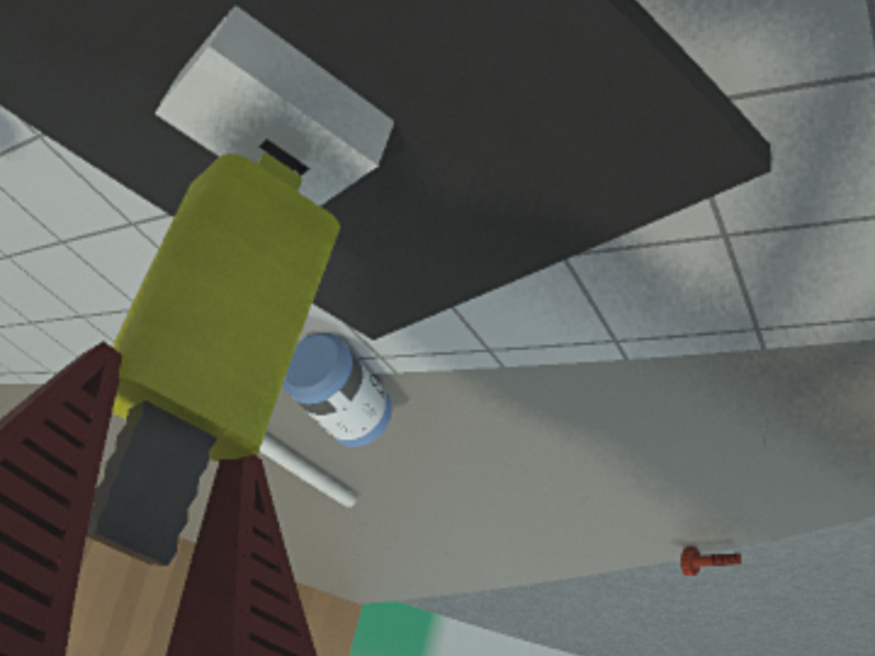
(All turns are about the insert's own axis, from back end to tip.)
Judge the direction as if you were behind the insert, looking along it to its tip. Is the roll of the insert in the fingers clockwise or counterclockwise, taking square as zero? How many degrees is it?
Counterclockwise, 14 deg
